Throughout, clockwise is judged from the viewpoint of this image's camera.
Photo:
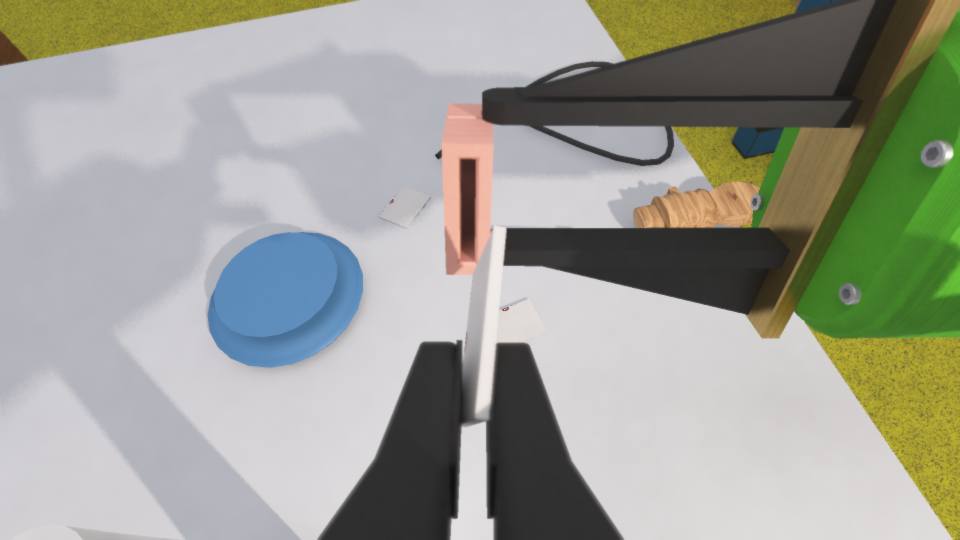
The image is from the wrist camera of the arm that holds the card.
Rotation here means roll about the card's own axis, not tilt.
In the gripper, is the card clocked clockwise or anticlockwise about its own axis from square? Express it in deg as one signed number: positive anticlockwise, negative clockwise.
-9
